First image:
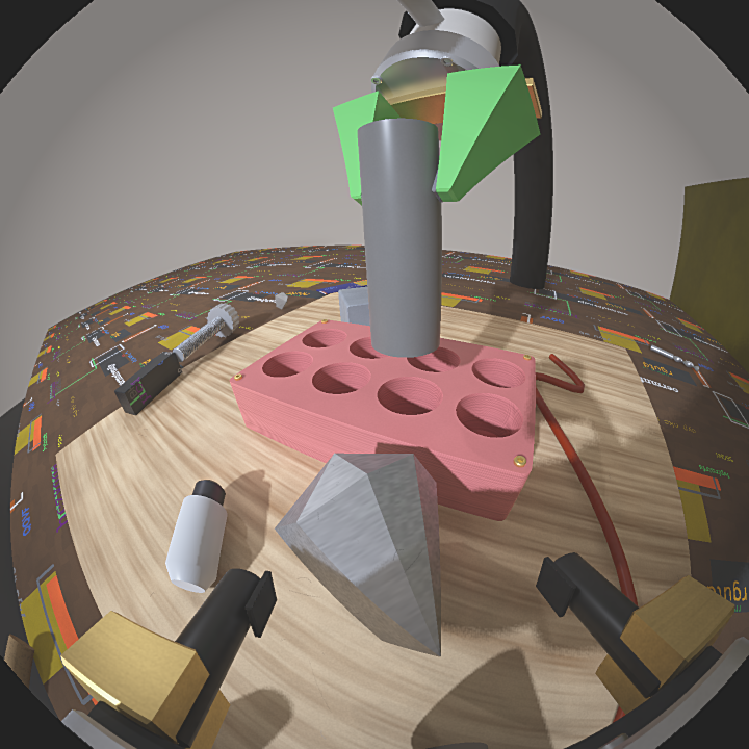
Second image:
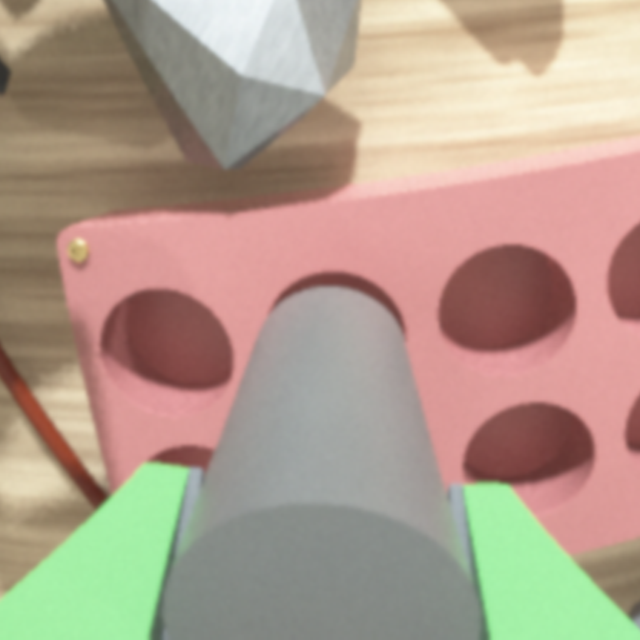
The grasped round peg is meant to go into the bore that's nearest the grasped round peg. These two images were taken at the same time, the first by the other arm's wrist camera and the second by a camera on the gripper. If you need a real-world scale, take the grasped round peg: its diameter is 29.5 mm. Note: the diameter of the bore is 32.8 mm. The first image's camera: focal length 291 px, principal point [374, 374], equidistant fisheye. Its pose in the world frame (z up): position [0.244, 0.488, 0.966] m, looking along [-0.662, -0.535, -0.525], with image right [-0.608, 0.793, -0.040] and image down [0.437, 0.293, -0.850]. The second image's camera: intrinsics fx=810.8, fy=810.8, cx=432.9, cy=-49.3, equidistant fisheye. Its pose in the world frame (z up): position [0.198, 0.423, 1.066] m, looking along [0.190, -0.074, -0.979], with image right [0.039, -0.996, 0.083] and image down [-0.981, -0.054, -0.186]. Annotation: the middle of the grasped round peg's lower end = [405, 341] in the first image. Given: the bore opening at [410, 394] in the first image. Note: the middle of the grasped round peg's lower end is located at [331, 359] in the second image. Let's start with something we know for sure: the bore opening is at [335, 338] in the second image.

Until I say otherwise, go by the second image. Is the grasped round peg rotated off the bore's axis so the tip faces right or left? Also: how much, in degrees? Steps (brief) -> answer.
Tip at [331, 359]
50 mm back along its center line: [326, 469]
If it were straight, that would be at [317, 468]
The difference has a component of 9.0 px right
At about 7.53 px/mm, that's 9.0 / 7.53 = 1.2 mm
Its tail end leans asin(1.2 / 50) = 1° that way, so its tip points left
Final answer: left, 1°

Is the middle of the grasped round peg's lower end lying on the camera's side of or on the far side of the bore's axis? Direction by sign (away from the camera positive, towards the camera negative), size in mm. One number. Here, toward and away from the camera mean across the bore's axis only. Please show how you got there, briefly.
The second image: tip at [331, 359], bore at [335, 338]
The first image: tip at [405, 341], bore at [410, 394]
Let g be the gap along the axis, d the offset away from the second image's camera, and s the offset to the right in the second image
s ≈ -0.3 mm
In the second image it looks 4.2 mm out along the axis: 0.29 g + 0.96 d = 4.2
In the first image it looks 22.4 mm out along the axis: 0.81 g + 0.47 d + 0.34 s = 22.4
Solving: g = 30.6 mm, d = -4.9 mm
Final answer: -4.9
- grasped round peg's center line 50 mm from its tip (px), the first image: [402, 222]
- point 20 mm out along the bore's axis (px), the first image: [411, 358]
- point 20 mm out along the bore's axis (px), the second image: [331, 365]
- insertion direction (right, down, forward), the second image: [-0.08, 0.19, 0.98]
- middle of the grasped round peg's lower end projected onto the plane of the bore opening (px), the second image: [336, 318]
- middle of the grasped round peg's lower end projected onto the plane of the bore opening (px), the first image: [404, 398]

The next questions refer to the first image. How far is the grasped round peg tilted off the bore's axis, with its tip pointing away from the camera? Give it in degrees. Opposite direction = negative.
-1
